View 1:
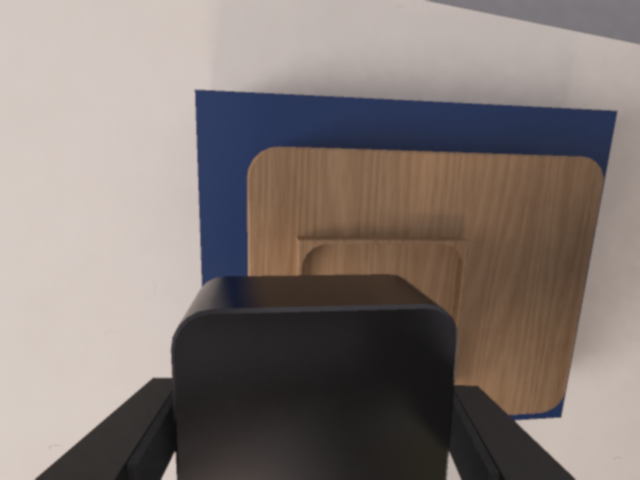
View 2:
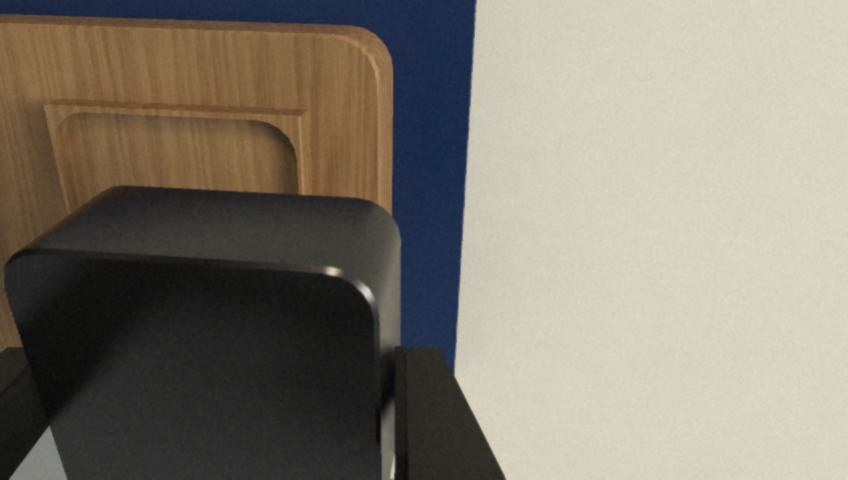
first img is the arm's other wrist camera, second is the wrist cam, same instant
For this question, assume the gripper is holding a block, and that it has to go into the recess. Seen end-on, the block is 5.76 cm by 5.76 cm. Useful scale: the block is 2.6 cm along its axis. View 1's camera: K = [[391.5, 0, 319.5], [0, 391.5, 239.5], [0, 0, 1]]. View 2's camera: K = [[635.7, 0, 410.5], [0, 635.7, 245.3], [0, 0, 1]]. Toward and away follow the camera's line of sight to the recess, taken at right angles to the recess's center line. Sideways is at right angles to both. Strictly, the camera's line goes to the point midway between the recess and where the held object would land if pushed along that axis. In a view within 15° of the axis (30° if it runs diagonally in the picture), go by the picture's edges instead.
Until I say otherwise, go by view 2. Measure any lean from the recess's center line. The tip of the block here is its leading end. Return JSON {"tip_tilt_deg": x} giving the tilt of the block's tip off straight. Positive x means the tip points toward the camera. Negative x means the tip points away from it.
{"tip_tilt_deg": 2}
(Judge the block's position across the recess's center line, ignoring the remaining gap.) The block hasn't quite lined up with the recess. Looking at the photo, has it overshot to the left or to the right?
It has overshot to the right.
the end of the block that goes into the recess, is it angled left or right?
left
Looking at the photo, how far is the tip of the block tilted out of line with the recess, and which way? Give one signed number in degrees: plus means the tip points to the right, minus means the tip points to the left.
-2°
